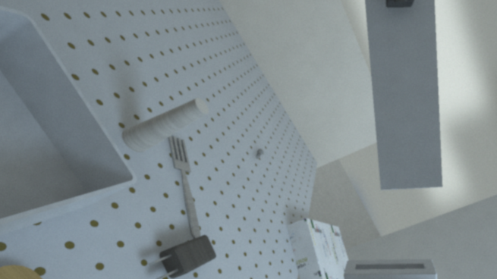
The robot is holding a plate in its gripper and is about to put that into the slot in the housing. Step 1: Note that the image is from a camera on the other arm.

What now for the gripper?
Tilt the plate's rear end 3 degrees right and 2 degrees towards the camera, pivoting on its tip. Roll it 10 degrees counterclockwise, as seen from its rear end. Shift the plate 9.9 mm left and 21.0 mm towards the camera. Then slide it straight in.
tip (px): (411, 188)
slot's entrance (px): (389, 266)
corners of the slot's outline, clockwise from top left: (355, 264), (423, 263), (425, 268), (354, 269)
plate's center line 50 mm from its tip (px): (403, 70)
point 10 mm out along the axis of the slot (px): (388, 243)
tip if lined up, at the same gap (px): (387, 199)
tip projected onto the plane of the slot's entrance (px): (411, 245)
